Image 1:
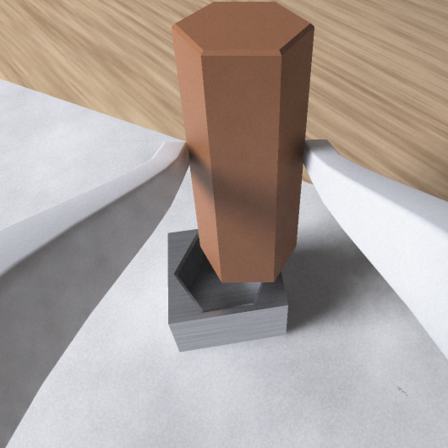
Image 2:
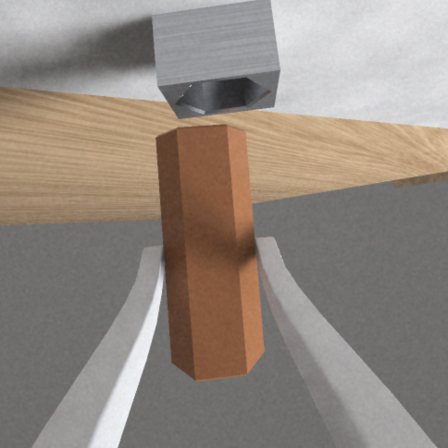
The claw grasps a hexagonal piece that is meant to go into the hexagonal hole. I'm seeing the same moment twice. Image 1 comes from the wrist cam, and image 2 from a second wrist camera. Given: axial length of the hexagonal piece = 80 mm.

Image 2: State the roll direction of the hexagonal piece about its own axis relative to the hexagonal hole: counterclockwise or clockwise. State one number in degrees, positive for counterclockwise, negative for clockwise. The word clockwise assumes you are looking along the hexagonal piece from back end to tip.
-8
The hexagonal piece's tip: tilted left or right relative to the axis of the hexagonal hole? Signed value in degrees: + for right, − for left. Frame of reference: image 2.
1
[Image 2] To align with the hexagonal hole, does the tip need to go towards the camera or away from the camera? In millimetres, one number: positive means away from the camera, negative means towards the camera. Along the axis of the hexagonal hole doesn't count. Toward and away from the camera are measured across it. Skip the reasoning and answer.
0.5
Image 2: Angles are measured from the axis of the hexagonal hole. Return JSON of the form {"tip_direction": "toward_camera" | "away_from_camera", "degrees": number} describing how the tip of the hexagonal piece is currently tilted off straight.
{"tip_direction": "toward_camera", "degrees": 7}
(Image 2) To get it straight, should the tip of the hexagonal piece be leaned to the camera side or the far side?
Lean it 7° to the far side.
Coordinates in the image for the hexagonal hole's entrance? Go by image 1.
x=223, y=266
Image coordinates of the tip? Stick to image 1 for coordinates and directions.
x=248, y=247
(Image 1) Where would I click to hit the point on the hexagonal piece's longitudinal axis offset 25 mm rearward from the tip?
x=247, y=195
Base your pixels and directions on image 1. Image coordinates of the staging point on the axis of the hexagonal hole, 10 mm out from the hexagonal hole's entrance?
x=221, y=252
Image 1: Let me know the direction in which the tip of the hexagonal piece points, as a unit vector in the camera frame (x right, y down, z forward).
[0.00, 0.78, 0.62]
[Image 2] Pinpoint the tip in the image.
x=200, y=132
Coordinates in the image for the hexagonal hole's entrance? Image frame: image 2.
x=222, y=98
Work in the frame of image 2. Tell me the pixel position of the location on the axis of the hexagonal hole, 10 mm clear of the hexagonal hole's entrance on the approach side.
x=225, y=124
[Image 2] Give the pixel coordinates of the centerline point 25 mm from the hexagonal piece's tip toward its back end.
x=206, y=201
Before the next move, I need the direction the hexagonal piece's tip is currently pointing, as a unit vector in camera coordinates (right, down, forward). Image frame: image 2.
[-0.08, -0.99, 0.06]
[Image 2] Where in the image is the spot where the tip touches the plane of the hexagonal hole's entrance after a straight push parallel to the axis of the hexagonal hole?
x=197, y=100
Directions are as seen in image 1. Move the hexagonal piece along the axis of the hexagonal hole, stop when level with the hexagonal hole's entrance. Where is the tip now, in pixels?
x=249, y=265
